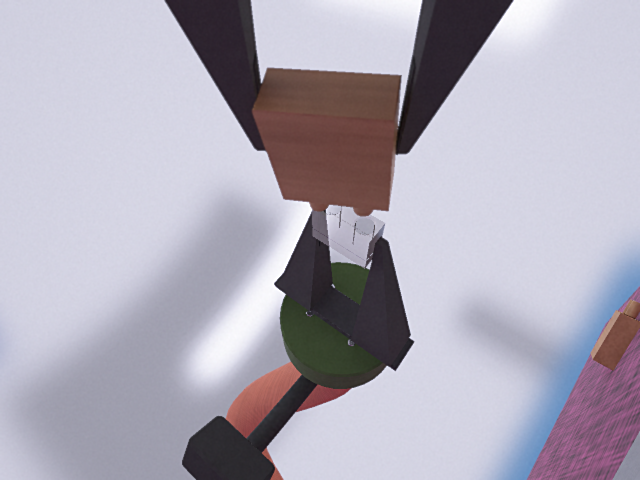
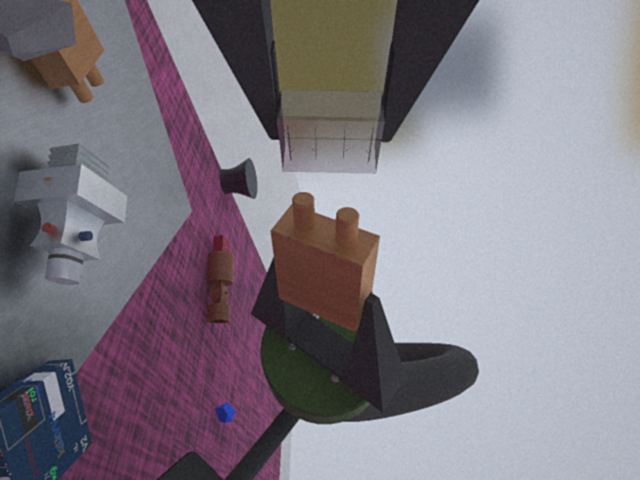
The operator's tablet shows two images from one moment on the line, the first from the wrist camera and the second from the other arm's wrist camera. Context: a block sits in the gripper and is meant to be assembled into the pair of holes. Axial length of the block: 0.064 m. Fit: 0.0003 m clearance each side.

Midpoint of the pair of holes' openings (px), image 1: (348, 215)
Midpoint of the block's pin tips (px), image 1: (341, 205)
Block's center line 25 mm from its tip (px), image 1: (336, 170)
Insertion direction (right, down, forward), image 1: [0.00, 0.56, 0.83]
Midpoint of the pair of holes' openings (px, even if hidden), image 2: (329, 158)
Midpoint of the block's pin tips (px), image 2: (325, 206)
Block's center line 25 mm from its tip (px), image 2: (324, 249)
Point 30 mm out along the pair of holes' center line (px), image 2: (328, 208)
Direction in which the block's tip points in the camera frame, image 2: [-0.01, -0.67, -0.74]
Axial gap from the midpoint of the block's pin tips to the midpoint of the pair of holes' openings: 16.8 mm
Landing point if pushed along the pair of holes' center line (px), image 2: (325, 176)
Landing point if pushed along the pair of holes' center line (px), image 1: (339, 228)

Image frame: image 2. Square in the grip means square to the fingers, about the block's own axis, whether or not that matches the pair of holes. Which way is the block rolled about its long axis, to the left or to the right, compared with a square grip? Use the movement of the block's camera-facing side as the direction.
Right

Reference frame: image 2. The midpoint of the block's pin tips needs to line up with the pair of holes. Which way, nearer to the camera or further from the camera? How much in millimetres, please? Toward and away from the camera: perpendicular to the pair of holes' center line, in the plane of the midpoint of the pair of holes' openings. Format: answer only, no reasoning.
8.2 mm further

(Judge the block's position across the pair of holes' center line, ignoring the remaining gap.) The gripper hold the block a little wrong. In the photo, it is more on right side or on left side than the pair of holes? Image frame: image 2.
Left side

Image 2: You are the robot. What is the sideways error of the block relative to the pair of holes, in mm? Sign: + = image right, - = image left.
-1.3 mm

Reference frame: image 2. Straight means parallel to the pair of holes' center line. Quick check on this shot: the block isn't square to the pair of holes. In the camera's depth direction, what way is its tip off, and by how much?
Away from the camera, 10°

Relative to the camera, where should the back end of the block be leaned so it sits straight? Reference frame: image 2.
Away from the camera

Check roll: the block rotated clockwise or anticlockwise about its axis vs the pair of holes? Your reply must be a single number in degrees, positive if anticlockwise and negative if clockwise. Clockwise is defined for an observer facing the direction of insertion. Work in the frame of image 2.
25

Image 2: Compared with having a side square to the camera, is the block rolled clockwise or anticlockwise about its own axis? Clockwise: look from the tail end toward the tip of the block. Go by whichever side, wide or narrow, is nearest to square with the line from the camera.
Anticlockwise

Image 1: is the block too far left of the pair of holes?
yes

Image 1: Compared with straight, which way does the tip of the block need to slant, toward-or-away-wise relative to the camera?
Toward the camera

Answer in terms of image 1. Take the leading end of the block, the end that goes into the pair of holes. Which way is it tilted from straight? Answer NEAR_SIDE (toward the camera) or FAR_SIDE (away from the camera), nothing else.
FAR_SIDE
